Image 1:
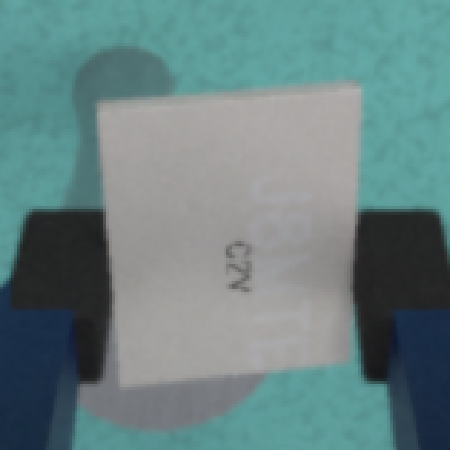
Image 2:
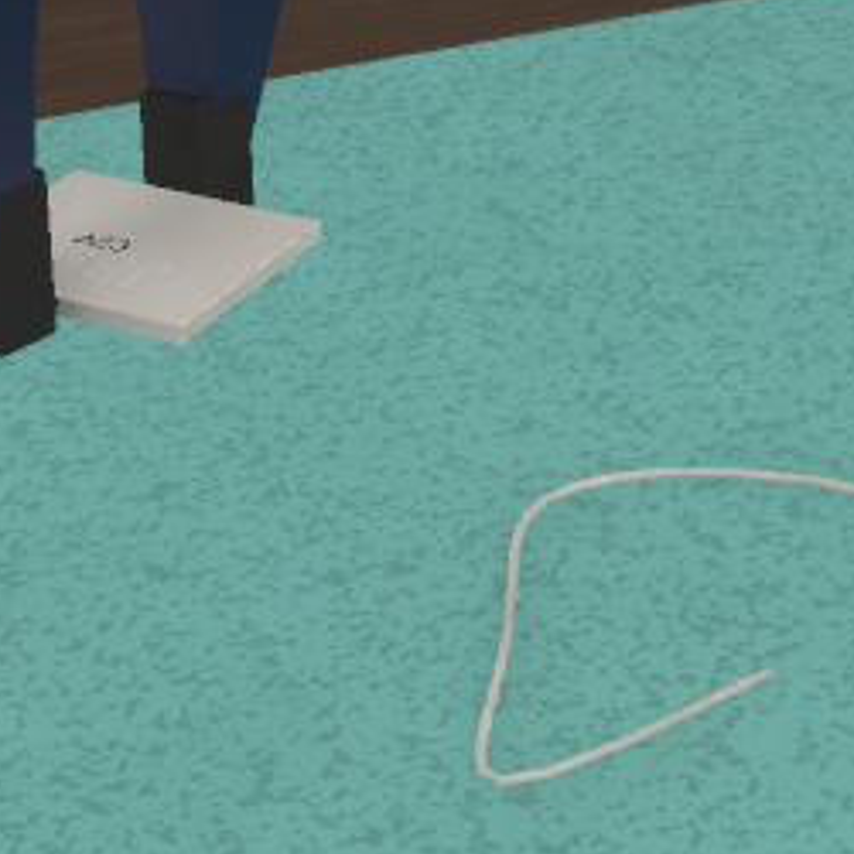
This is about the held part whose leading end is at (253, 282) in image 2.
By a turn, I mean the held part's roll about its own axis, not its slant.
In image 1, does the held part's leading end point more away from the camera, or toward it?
Toward
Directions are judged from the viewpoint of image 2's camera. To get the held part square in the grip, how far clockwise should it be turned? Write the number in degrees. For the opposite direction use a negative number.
9
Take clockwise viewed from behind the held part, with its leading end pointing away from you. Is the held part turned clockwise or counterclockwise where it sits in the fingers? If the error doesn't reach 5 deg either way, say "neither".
Clockwise
